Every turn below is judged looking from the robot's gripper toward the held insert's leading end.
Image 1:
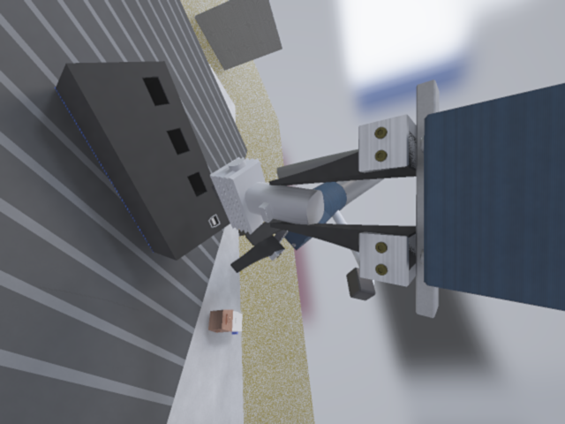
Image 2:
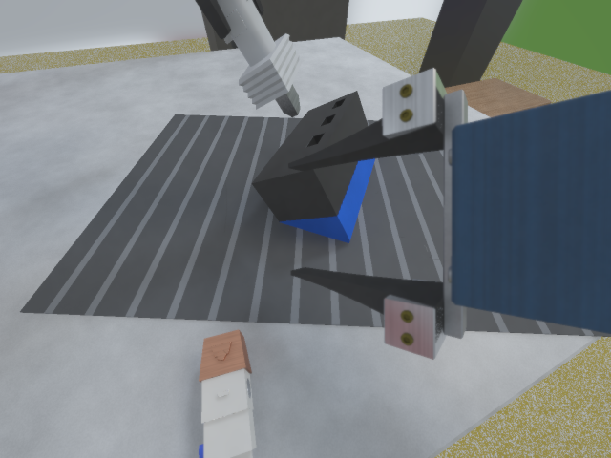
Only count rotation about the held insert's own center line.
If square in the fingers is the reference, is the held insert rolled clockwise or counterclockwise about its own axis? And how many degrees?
counterclockwise, 32 degrees
